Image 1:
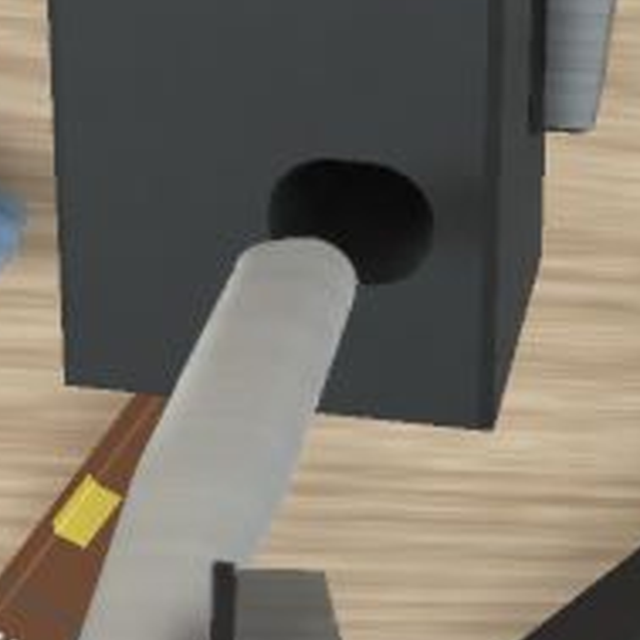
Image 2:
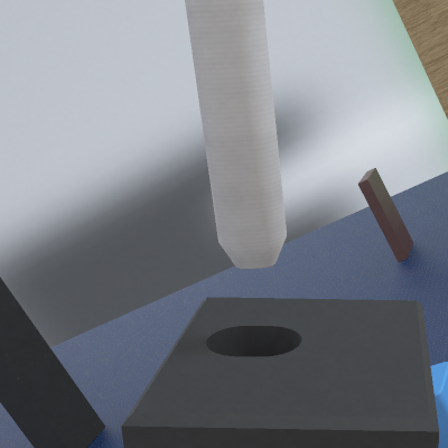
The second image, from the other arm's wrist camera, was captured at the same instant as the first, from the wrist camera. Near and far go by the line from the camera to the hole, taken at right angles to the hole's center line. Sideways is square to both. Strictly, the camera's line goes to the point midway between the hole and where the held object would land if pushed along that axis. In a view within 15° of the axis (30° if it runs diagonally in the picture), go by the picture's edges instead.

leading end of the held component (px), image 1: (302, 262)
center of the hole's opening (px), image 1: (350, 222)
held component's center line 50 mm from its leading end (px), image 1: (167, 585)
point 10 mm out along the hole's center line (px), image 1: (326, 273)
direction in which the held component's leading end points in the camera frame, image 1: [0.17, -0.26, 0.95]
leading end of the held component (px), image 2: (255, 263)
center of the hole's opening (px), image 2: (254, 340)
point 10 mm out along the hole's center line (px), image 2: (251, 279)
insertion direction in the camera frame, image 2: [-0.01, 0.94, 0.34]
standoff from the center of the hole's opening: 13.2 mm
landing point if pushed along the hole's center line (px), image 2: (259, 347)
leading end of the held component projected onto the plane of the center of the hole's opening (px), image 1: (336, 196)
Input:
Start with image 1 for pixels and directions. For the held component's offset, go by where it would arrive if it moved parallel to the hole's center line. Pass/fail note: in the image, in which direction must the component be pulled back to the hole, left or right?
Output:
Right
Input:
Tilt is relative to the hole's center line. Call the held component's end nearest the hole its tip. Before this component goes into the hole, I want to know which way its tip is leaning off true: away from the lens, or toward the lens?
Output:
Away from the lens
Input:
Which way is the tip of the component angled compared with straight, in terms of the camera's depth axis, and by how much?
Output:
Away from the camera, 4°
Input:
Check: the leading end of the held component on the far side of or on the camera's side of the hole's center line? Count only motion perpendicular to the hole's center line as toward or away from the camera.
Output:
camera's side
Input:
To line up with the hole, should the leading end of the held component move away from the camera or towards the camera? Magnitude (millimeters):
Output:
away, 1.7 mm
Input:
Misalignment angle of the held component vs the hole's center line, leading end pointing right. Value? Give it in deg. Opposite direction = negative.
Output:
-2
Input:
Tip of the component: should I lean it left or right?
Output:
Right.
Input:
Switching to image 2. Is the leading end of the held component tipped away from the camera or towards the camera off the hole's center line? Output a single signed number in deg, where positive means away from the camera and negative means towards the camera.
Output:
3
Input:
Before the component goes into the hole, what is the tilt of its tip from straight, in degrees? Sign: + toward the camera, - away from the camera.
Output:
-3°
